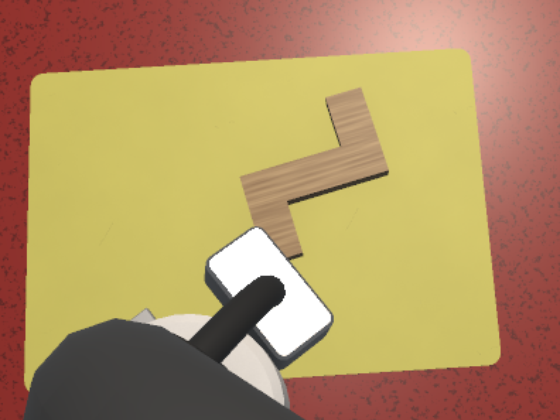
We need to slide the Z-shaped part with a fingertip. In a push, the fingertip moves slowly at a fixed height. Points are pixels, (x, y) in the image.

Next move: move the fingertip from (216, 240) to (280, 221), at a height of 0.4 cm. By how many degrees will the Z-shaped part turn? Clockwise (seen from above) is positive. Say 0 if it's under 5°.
-9
